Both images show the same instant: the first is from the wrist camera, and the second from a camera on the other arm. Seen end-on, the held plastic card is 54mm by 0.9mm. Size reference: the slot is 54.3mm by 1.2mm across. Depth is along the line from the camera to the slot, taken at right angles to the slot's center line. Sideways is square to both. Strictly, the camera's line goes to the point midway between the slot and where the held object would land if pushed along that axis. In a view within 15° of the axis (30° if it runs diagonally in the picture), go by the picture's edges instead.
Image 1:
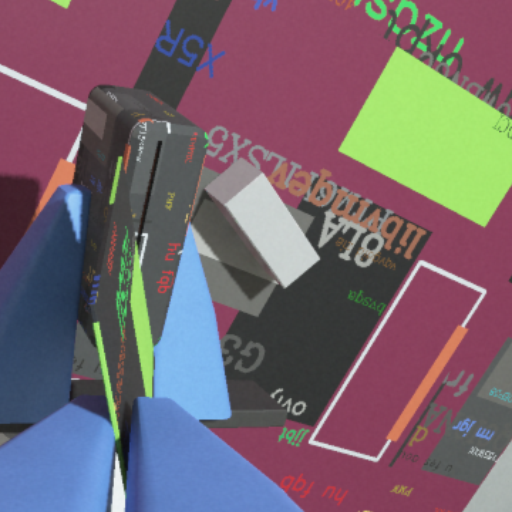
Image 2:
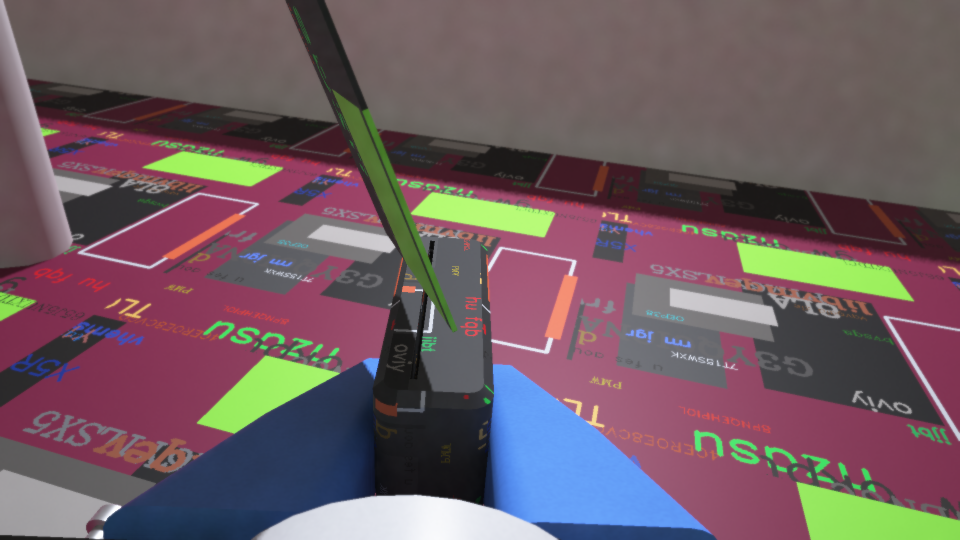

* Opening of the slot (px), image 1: (137, 243)
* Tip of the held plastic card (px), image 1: (137, 262)
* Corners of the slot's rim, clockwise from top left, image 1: (157, 145), (161, 145), (120, 333), (115, 333)
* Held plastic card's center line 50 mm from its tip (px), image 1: (130, 355)
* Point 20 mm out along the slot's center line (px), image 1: (165, 277)
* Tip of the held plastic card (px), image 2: (415, 272)
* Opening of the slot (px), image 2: (424, 296)
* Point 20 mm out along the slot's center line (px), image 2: (427, 208)
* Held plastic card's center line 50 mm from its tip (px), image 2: (307, 17)
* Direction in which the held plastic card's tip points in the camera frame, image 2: [0.30, 0.84, 0.46]
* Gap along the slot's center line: 6.9 mm
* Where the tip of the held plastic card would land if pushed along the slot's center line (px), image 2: (414, 301)
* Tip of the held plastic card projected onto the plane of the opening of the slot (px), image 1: (128, 251)
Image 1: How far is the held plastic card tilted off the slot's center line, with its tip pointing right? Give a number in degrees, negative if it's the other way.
+14
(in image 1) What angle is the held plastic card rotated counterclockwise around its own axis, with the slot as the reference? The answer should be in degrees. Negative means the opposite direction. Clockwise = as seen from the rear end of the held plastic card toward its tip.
+20
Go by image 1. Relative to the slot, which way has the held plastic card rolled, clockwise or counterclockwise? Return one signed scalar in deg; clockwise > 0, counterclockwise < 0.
-20
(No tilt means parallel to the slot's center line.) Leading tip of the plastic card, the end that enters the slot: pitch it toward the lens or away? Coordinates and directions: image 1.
Toward the lens
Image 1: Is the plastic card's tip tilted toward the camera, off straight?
No.
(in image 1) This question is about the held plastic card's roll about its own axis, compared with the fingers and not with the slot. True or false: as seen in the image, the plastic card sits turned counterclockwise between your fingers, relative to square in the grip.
True
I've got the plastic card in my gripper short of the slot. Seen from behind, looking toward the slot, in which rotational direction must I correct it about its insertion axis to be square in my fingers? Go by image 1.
Clockwise
